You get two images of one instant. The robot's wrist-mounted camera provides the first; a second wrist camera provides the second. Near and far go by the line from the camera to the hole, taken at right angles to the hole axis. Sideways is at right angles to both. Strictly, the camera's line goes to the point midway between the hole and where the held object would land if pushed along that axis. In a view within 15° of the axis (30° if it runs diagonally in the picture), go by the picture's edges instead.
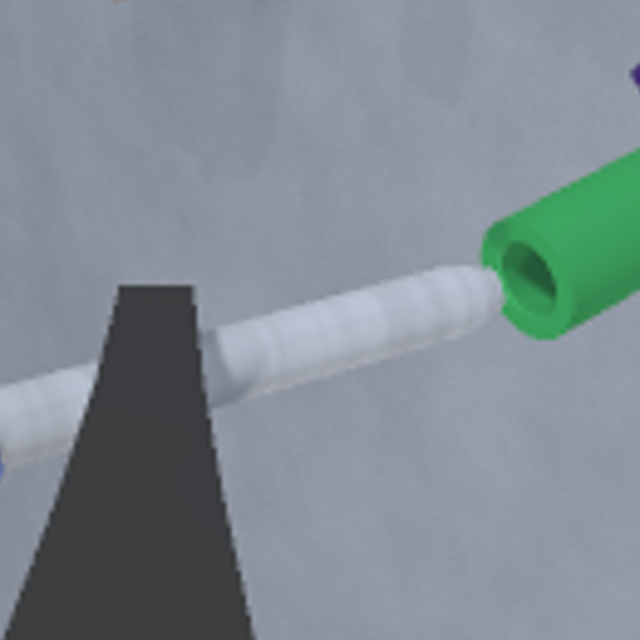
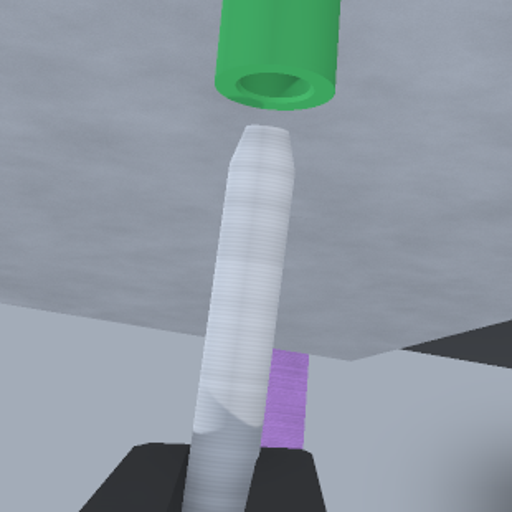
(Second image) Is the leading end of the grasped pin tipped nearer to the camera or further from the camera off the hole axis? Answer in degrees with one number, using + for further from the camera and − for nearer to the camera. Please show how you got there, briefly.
If it were straight, the grasped pin would be seen about 70° from end-on
It's seen about 81° from end-on
Its tail end leans 81 - 70 = 11° further from the camera, so its leading end points nearer to the camera
Final answer: -11
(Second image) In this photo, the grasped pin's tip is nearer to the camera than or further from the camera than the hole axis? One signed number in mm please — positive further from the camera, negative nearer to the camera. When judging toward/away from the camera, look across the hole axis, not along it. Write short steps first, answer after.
The second image: leading end at [267, 129], hole at [275, 88]
The first image: leading end at [490, 290], hole at [526, 280]
Let g be the gap along the axis, d the offset away from the second image's camera, and s the offset to the right in the second image
s ≈ -0.3 mm
In the second image it looks 3.4 mm out along the axis: 0.93 g + 0.38 d = 3.4
In the first image it looks -0.6 mm across the axis (down is positive): -0.8 d + 0.6 s = -0.6
Solving: g = 3.4 mm, d = 0.5 mm
Final answer: 0.5
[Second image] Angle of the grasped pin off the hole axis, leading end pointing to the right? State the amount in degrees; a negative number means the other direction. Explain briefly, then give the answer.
Leading end at [267, 129]
20 mm back along its center line: [234, 377]
If it were straight, that would be at [247, 374]
The difference has a component of 12.9 px to the left
At about 12.95 px/mm, that's 12.9 / 12.95 = 1.0 mm
Its tail end leans asin(1.0 / 20) = 3° that way, so its leading end points to the right
Final answer: 3
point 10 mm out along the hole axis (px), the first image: [433, 330]
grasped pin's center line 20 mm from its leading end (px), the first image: [264, 354]
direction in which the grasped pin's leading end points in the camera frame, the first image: [0.84, -0.12, 0.52]
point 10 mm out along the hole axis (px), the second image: [265, 203]
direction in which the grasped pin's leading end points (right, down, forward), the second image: [0.11, -0.97, 0.22]
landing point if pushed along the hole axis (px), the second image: [270, 90]
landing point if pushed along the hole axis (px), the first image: [522, 273]
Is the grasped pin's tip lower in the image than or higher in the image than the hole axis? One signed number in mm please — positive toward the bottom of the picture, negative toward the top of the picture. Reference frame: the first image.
-0.6
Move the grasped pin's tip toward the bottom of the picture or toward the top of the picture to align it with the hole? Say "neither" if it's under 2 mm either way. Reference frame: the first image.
neither
